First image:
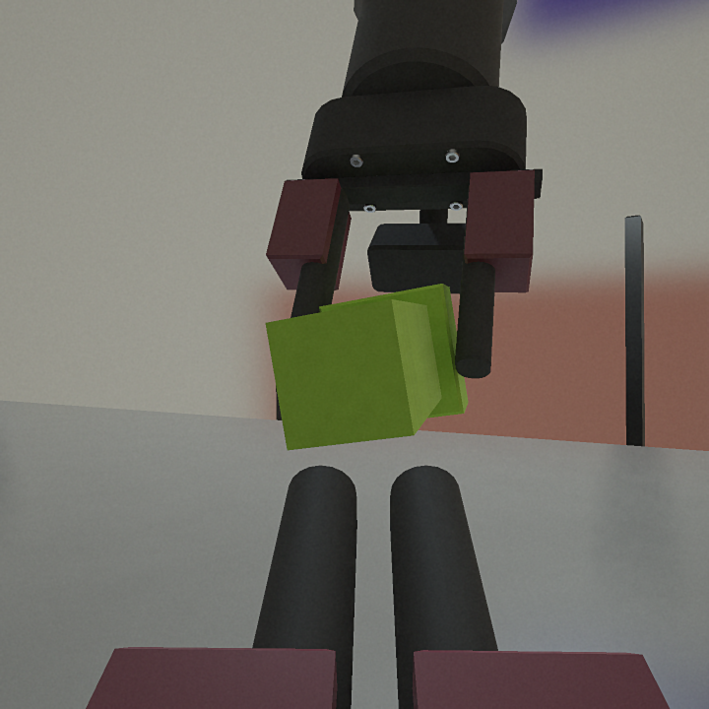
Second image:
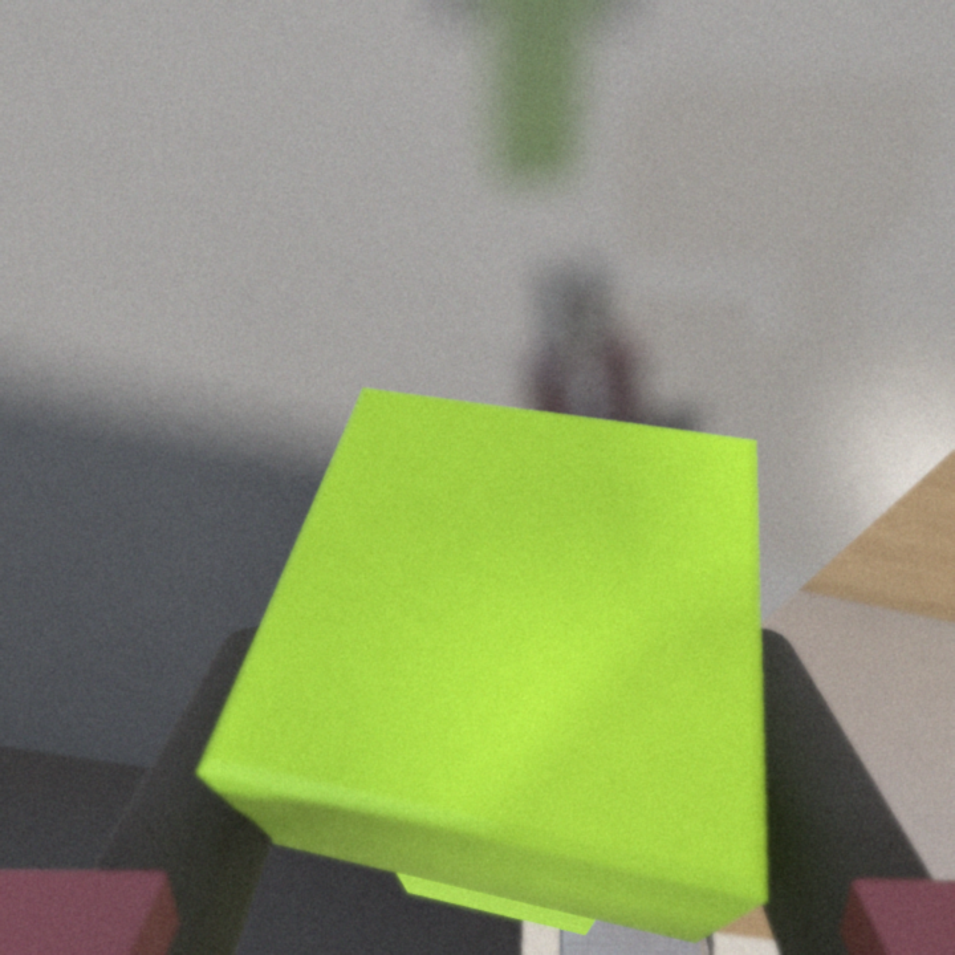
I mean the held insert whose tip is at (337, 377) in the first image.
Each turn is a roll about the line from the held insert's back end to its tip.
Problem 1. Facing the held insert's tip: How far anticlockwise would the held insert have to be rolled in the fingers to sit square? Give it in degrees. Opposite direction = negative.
-11
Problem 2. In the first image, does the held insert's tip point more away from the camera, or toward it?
toward
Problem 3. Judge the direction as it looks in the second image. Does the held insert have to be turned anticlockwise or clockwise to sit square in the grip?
anticlockwise
